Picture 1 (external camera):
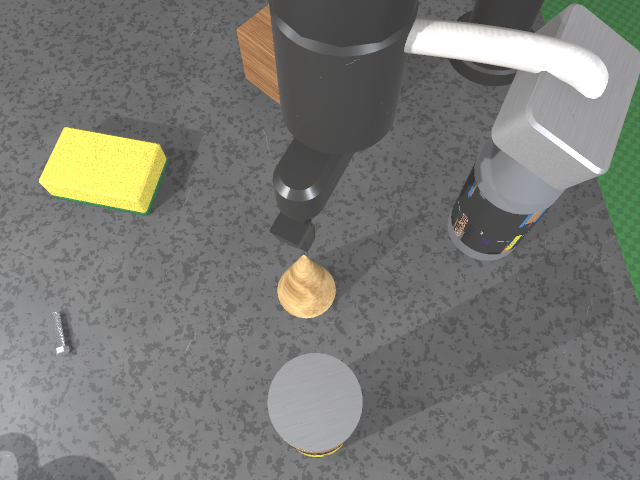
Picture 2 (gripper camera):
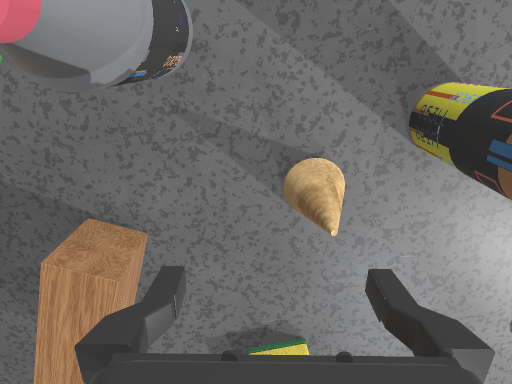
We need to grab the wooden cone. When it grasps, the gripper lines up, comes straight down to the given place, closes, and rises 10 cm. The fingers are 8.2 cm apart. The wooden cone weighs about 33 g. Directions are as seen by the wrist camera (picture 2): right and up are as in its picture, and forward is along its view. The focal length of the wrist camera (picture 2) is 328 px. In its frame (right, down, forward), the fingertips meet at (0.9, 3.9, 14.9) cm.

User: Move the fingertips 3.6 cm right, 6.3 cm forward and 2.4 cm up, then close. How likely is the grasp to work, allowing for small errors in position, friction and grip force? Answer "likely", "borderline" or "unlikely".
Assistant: likely

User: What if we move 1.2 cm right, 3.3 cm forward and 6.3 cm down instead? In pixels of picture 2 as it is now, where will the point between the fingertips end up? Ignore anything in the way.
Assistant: (293, 376)

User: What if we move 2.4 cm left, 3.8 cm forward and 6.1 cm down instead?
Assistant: (229, 367)

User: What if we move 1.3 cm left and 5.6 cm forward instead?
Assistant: (249, 254)

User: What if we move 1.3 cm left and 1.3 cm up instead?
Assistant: (248, 250)

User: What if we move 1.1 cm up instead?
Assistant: (276, 255)

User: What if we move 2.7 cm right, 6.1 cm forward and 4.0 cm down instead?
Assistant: (311, 316)
